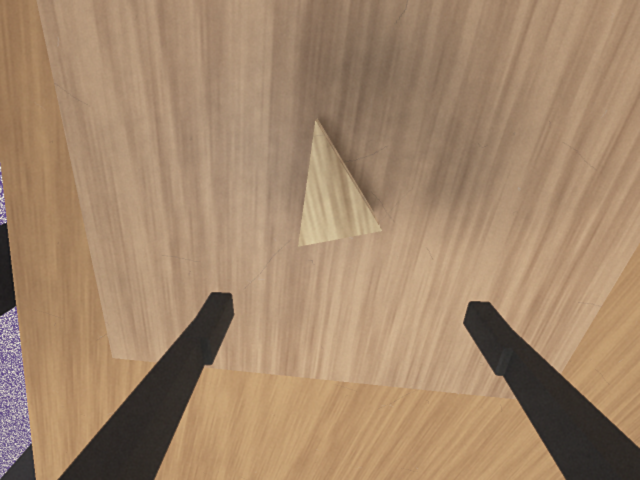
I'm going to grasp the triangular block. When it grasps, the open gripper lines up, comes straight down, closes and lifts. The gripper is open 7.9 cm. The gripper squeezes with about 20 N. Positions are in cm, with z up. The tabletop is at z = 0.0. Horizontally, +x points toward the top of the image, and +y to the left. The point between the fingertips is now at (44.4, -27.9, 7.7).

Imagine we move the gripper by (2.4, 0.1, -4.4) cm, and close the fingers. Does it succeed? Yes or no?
No

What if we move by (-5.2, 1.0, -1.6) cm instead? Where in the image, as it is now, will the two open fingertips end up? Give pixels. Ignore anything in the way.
(235, 377) and (407, 384)

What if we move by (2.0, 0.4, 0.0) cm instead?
(214, 251) and (465, 260)
